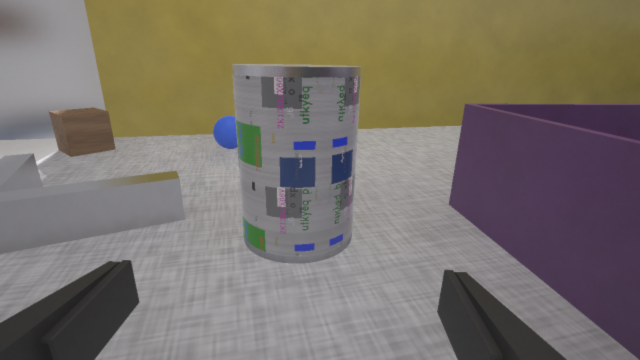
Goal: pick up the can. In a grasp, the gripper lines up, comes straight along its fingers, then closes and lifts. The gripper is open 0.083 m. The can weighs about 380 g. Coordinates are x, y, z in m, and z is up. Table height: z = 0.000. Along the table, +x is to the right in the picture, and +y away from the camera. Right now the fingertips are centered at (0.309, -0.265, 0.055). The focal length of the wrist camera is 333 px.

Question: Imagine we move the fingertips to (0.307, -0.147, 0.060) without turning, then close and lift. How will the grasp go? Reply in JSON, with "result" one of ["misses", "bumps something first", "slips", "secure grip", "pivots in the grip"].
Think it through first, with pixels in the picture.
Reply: Open fingertips: (233, 151) and (370, 155)
Their height above the table: 0.060 m
Way in: clear.
The fingers overlap it by 0.027 m from their tips.
Width at the pads: 0.069 m
Once gripped, the pads press on it about 20° from head-on.
Weight: about 380 g
Center of mass: (297, 156)
The pads can hold that.
Answer: {"result": "secure grip"}

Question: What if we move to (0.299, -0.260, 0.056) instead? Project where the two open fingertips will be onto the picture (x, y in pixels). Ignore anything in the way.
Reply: (110, 266) and (398, 275)

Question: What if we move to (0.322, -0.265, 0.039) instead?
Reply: (192, 327) and (479, 337)

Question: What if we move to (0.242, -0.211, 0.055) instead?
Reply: (44, 199) and (237, 204)

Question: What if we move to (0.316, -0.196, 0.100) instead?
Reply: (219, 89) and (415, 93)

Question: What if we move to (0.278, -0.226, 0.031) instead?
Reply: (118, 269) and (322, 275)

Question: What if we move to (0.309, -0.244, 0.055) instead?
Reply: (167, 241) and (417, 248)
